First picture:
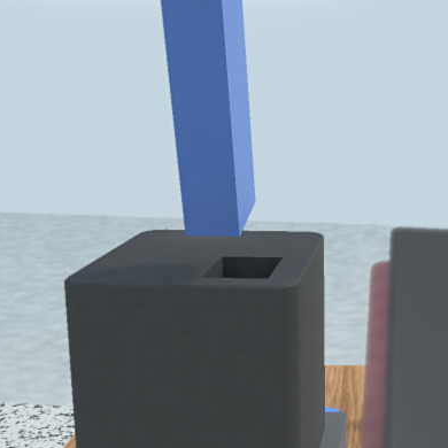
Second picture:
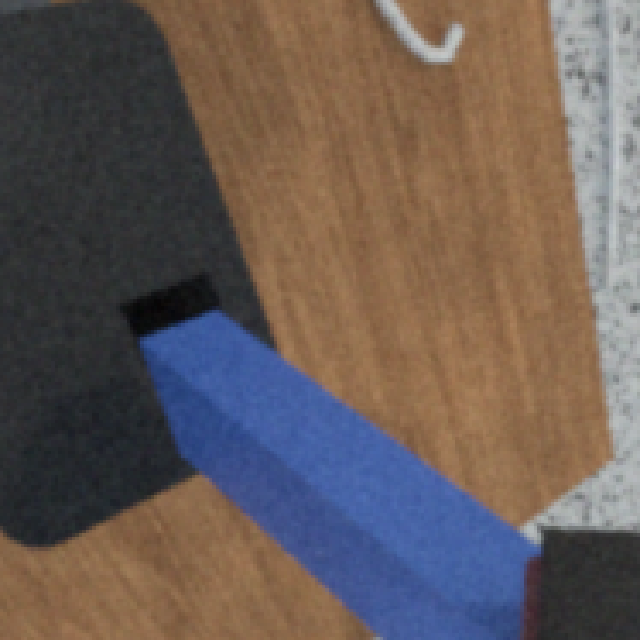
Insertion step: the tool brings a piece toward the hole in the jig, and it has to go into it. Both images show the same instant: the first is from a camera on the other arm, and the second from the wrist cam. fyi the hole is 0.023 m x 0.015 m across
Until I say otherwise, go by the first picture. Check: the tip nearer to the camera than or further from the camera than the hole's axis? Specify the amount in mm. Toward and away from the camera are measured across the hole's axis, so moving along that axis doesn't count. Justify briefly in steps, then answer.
The first picture: tip at [221, 217], hole at [244, 267]
The second picture: tip at [197, 384], hole at [194, 357]
Let g be the gap along the axis, d the offset away from the first picture's camera, and s the offset to the right in the first picture
s ≈ -4.8 mm
In the first picture it looks 11.5 mm out along the axis: 0.98 g + 0.21 d = 11.5
In the second picture it looks 1.9 mm out along the axis: 0.42 g - 0.77 d + 0.48 s = 1.9
Solving: g = 11.6 mm, d = 0.8 mm
Answer: further, 0.8 mm
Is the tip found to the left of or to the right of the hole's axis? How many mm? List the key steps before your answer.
Tip at [221, 217], hole at [244, 267]
Gap along the axis ≈ 11.6 mm
Pushed straight in, it lands at [223, 266]
Its miss has a component of 20.6 px to the left
Scale that way ≈ 4.34 px/mm
Offset = 20.6 / 4.34 = 4.7 mm
Answer: left, 4.7 mm
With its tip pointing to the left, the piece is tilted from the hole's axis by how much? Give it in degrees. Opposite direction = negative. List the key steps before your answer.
Tip at [221, 217]
30 mm back along its center line: [211, 90]
If it were straight, that would be at [217, 85]
The difference has a component of 6.3 px to the left
At about 4.62 px/mm, that's 6.3 / 4.62 = 1.4 mm
Its back end leans asin(1.4 / 30) = 3° that way, so its tip points to the right
Answer: -3
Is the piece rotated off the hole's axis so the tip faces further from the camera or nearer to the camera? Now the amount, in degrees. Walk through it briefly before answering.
If it were straight, the piece would be seen about 81° from end-on
It's seen about 67° from end-on
Its back end leans 81 - 67 = 14° nearer to the camera, so its tip points further from the camera
Answer: further, 14°
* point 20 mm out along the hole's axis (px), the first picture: [241, 181]
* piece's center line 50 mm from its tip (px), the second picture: [407, 557]
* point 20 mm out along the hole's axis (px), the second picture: [251, 382]
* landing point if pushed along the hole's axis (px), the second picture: [166, 368]
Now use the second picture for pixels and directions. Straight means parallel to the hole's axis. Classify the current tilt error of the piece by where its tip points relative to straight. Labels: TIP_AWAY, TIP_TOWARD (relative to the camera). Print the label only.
TIP_TOWARD
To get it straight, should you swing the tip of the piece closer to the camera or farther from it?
farther
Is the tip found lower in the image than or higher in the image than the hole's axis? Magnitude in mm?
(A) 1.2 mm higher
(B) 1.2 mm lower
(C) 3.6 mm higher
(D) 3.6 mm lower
D
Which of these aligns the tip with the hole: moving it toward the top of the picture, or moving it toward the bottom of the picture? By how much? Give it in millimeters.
up, 3.6 mm
